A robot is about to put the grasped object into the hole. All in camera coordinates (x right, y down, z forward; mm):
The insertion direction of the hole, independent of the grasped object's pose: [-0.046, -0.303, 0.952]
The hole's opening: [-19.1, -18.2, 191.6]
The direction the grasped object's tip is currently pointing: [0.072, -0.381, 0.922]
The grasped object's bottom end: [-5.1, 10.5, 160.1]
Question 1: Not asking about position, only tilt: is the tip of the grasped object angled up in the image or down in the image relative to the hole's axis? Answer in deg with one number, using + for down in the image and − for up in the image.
-5
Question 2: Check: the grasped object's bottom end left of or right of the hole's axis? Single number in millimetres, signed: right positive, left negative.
12.2
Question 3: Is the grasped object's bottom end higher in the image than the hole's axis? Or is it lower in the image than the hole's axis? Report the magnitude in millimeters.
Lower, 17.8 mm
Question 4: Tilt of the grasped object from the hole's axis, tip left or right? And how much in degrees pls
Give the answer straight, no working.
Right, 7°
